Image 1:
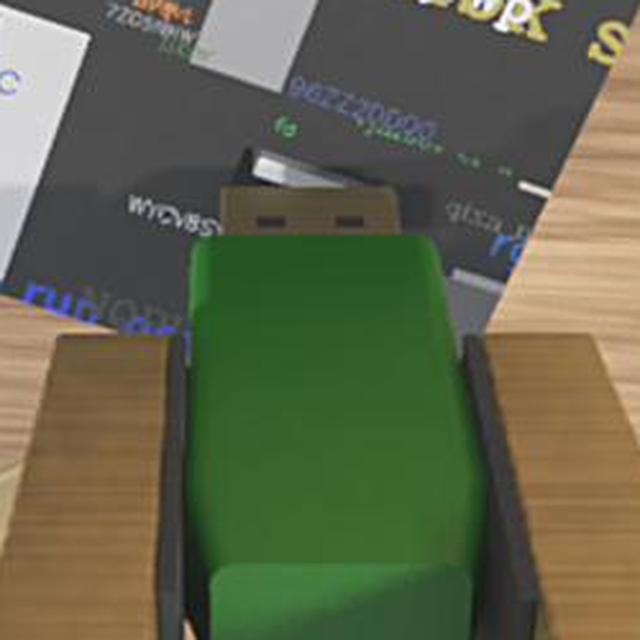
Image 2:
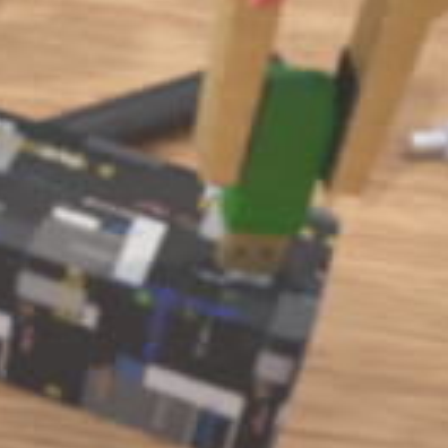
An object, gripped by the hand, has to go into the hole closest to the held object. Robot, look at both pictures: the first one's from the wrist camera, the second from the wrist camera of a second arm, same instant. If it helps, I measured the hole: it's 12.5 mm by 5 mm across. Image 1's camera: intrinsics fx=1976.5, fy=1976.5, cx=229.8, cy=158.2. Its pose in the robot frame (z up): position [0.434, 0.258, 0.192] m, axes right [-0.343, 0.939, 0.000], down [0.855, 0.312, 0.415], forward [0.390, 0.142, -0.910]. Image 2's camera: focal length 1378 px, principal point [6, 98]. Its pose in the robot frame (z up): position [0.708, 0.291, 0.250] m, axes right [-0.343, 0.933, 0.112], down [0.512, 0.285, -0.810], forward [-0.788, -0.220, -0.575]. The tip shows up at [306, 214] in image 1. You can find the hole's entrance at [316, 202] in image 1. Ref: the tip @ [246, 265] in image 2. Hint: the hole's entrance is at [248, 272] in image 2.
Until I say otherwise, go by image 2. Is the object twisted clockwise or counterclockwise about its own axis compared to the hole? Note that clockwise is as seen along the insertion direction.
counterclockwise
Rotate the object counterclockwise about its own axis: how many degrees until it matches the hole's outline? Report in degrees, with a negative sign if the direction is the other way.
-20
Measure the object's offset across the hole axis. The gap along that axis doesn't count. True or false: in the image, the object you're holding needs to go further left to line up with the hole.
False
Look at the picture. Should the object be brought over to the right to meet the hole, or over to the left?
right
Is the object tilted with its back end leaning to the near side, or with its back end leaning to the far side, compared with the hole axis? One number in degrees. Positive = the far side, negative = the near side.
0
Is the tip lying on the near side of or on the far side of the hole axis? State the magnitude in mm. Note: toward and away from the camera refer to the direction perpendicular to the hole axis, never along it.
0 mm
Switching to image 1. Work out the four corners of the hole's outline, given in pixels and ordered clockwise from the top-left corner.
[245, 144], [411, 199], [385, 259], [221, 205]
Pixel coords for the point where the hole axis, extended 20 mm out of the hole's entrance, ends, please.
[329, 343]
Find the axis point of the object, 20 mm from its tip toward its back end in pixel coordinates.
[318, 359]
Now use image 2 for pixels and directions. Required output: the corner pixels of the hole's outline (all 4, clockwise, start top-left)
[220, 255], [280, 274], [275, 290], [215, 270]
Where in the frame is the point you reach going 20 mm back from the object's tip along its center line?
[268, 189]
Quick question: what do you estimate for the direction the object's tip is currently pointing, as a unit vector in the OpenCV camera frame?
[-0.11, 0.81, 0.58]
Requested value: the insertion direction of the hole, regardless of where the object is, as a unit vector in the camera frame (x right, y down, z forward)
[-0.11, 0.81, 0.58]
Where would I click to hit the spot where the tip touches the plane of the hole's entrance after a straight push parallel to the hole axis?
[244, 272]
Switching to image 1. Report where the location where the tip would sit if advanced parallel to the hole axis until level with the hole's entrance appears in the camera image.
[305, 203]
